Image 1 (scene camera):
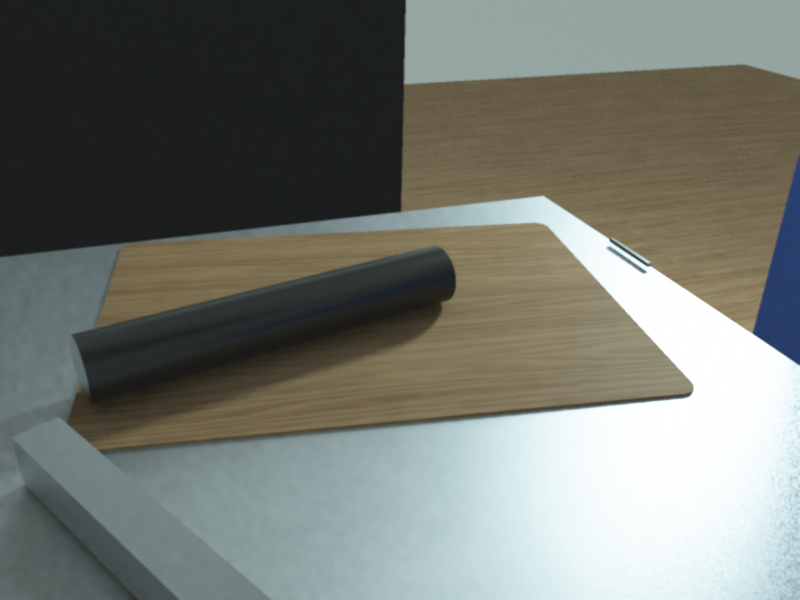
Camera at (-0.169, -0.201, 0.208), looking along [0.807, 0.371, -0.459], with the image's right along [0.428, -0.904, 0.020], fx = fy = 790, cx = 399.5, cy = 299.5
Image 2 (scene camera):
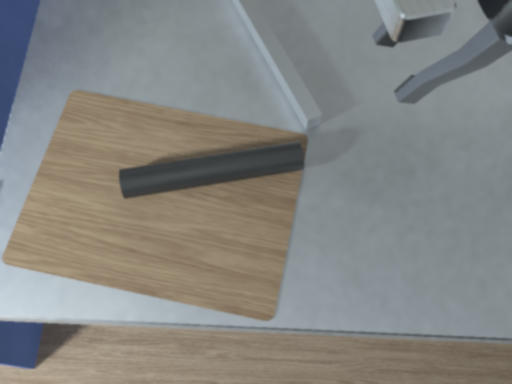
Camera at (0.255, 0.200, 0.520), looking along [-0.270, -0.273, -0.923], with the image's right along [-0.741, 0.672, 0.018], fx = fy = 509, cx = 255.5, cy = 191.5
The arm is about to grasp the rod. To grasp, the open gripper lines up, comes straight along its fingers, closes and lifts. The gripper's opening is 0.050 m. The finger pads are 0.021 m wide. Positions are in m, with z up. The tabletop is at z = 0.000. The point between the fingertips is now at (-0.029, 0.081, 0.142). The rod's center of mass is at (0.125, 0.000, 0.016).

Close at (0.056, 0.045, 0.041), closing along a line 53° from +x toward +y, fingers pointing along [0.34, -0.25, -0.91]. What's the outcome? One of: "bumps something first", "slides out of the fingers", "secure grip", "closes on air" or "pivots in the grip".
closes on air
